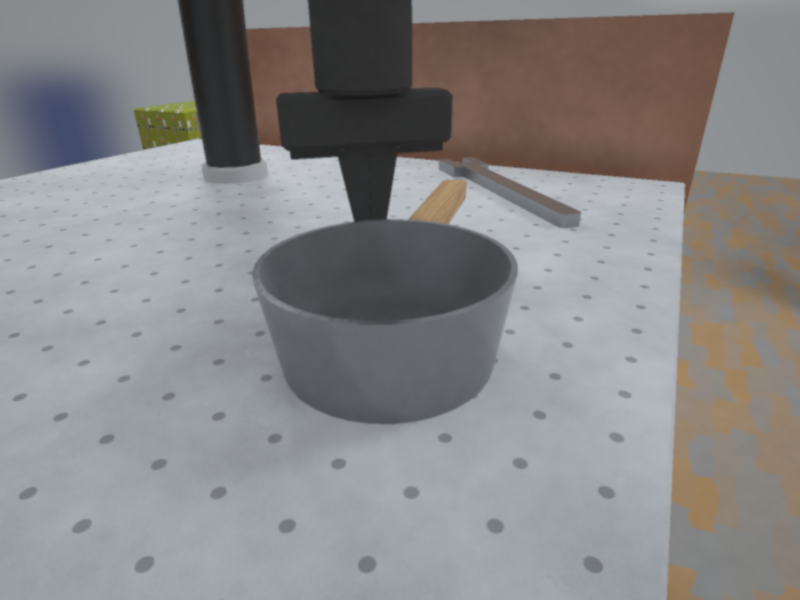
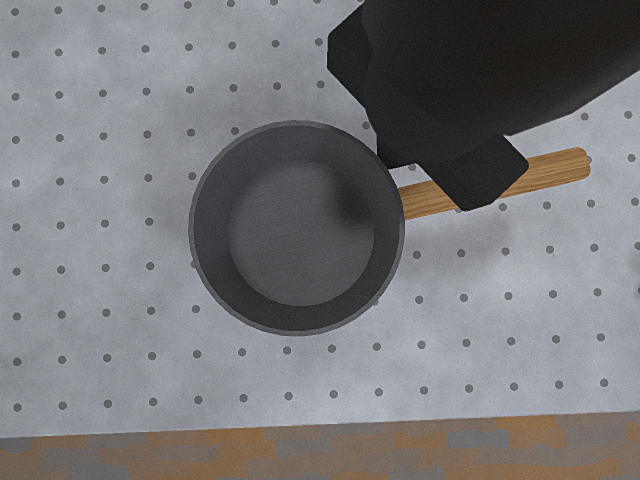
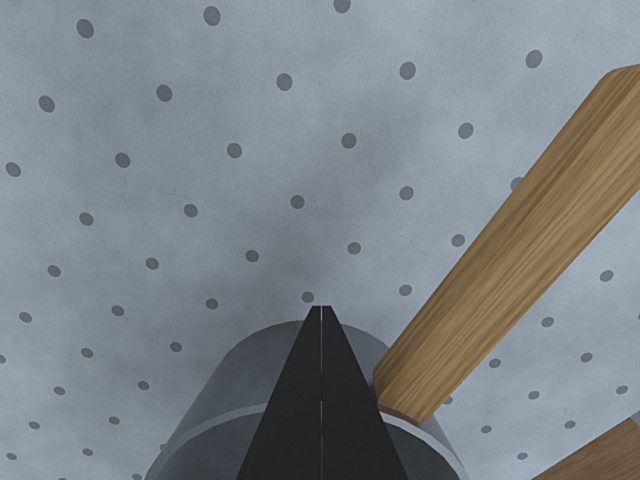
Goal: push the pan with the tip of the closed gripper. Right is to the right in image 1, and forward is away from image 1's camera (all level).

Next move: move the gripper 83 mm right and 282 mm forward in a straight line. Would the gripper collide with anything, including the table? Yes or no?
No
